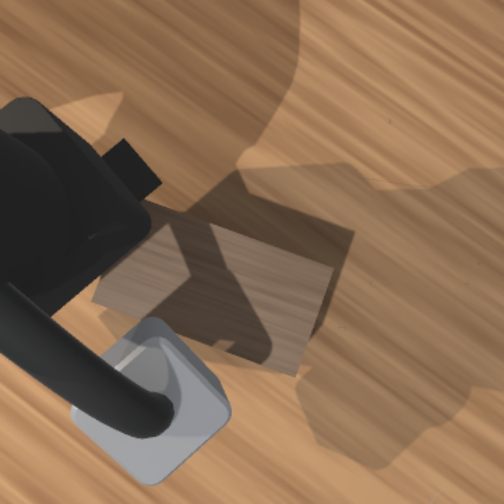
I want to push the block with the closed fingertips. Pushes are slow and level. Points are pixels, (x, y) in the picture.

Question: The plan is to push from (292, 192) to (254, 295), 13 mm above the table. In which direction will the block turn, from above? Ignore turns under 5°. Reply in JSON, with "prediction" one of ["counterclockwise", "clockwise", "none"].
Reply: {"prediction": "clockwise"}
